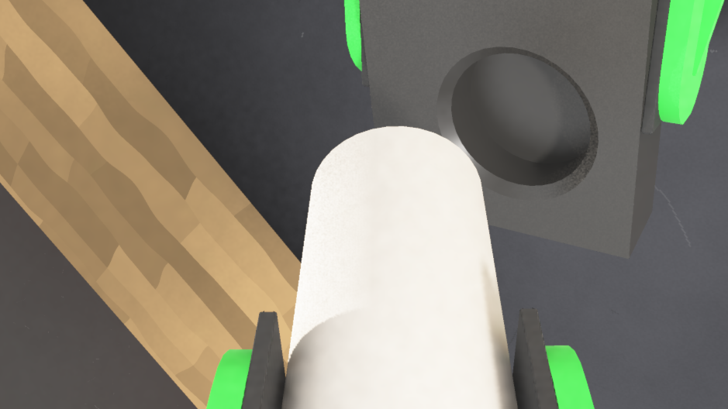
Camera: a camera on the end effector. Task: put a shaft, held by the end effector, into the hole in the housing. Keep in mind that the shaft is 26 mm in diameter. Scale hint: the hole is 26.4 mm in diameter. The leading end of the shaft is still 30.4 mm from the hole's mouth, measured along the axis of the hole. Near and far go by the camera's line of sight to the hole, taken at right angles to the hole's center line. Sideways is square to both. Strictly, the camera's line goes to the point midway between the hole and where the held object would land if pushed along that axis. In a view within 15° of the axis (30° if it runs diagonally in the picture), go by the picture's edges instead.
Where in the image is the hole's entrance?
(513, 127)

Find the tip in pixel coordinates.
(396, 199)

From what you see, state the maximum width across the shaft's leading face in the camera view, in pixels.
171 px

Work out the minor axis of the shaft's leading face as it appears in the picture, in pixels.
137 px

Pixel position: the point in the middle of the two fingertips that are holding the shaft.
(399, 376)

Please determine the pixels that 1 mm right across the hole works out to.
5.7

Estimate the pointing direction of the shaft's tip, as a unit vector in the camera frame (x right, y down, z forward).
[0.00, -0.58, 0.81]

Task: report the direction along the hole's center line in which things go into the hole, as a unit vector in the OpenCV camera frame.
[0.49, -0.51, 0.70]

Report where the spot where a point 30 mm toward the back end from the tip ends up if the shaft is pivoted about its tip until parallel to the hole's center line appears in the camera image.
(279, 324)

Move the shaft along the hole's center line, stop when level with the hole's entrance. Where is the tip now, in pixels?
(479, 110)

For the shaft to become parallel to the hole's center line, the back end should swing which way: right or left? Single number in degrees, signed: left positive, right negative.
25

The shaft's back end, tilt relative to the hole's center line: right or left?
Right

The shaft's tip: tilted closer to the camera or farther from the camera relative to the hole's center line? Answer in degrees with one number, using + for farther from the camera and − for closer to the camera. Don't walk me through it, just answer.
17

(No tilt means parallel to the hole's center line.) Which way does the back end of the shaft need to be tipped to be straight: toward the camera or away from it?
The back end needs to be tipped away from the camera.

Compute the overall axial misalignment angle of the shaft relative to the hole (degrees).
30 degrees
